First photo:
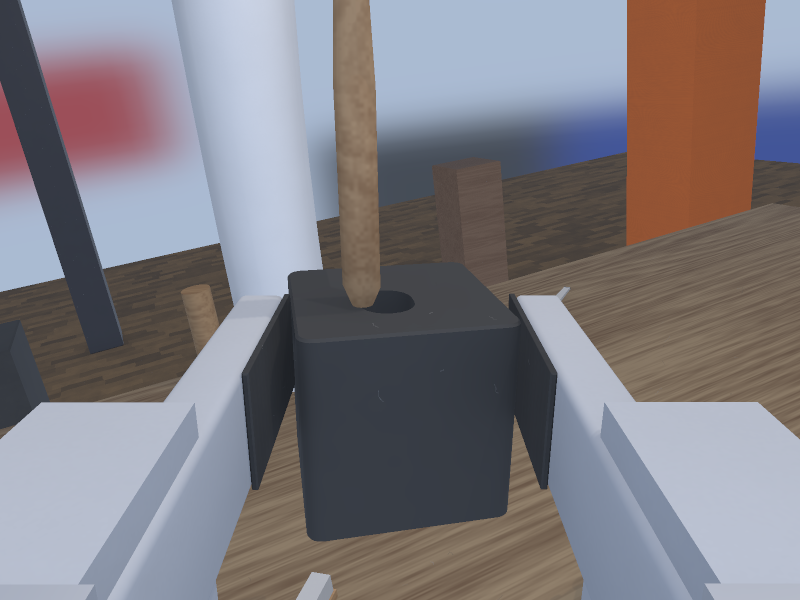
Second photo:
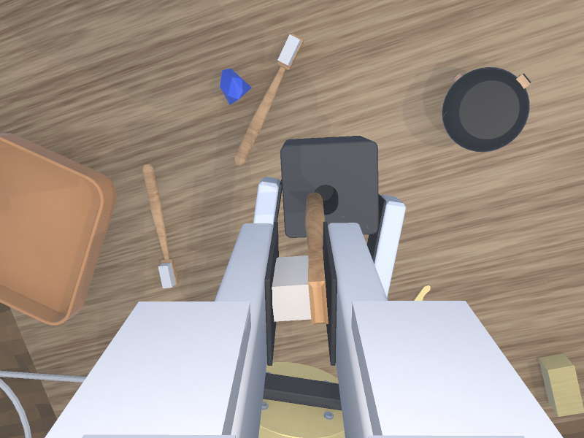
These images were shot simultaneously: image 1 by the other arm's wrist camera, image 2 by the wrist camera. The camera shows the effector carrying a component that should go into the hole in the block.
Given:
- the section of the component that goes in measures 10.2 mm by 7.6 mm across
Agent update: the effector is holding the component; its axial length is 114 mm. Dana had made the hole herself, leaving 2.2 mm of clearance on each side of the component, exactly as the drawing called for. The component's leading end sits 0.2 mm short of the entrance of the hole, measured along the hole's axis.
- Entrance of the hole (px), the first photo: (385, 301)
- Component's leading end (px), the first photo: (362, 302)
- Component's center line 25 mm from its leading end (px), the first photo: (357, 186)
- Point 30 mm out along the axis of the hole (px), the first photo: (385, 160)
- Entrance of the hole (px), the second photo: (325, 199)
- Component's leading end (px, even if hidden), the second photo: (314, 201)
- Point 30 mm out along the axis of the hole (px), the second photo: (329, 213)
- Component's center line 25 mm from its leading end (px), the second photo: (314, 213)
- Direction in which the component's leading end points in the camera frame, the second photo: [0.04, -0.25, 0.97]
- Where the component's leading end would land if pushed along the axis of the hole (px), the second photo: (314, 201)
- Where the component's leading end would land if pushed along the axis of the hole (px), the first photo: (362, 303)
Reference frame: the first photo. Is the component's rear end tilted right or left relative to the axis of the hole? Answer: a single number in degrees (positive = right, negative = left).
-1
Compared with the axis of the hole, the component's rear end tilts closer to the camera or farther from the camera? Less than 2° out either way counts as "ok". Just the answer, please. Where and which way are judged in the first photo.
ok
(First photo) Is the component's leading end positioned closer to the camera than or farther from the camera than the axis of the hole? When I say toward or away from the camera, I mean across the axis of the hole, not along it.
Closer
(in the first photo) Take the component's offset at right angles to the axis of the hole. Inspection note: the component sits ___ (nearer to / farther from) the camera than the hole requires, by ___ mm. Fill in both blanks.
Nearer to, 1.1 mm
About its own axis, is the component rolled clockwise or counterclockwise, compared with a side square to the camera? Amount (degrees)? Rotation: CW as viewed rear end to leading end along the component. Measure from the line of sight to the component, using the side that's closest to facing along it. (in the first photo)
10° counterclockwise
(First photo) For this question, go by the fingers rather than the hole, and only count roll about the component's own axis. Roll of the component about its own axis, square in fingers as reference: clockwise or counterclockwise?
Counterclockwise
